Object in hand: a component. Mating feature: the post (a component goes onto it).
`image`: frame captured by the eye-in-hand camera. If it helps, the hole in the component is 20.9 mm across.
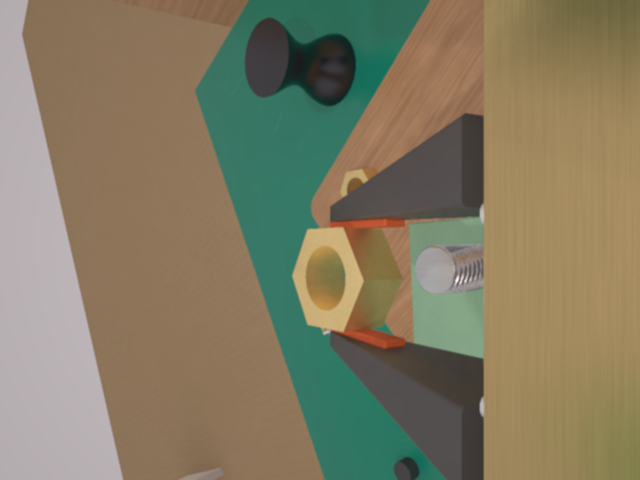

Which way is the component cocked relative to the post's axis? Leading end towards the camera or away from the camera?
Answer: Towards
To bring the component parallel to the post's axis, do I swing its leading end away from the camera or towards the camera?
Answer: Away
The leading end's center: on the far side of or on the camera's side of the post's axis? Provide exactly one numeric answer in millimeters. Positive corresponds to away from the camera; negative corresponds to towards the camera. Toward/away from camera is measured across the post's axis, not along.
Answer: 1
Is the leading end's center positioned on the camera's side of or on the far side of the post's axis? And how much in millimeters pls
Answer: Far side, 1 mm
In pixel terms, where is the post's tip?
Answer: (433, 270)
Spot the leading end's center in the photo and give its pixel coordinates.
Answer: (363, 276)
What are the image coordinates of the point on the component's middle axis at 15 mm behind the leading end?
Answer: (329, 277)
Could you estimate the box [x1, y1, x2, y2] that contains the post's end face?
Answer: [415, 247, 453, 293]
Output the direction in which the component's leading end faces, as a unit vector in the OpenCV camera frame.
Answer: [0.79, 0.01, 0.61]
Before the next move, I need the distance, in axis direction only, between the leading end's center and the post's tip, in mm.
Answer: 39 mm
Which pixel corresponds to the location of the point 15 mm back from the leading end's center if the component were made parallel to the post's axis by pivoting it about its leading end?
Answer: (331, 278)
